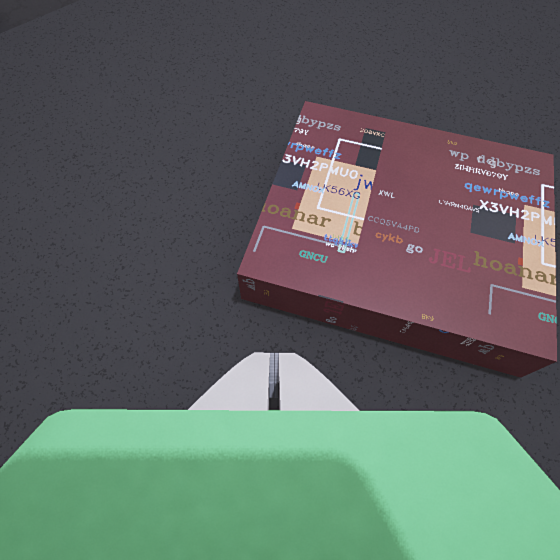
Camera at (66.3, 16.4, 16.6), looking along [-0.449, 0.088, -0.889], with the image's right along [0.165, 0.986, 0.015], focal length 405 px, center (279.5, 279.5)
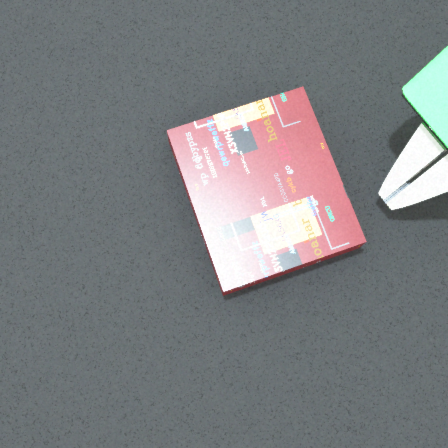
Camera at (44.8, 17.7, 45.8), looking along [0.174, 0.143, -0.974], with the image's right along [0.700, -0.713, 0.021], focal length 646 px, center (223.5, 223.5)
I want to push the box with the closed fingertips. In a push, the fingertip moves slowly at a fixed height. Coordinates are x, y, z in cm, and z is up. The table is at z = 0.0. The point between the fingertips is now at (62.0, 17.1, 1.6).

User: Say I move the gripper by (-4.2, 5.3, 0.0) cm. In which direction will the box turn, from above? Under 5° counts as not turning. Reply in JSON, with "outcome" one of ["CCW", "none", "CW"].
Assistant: {"outcome": "none"}

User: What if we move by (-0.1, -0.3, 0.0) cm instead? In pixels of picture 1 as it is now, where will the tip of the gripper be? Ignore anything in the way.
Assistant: (267, 357)
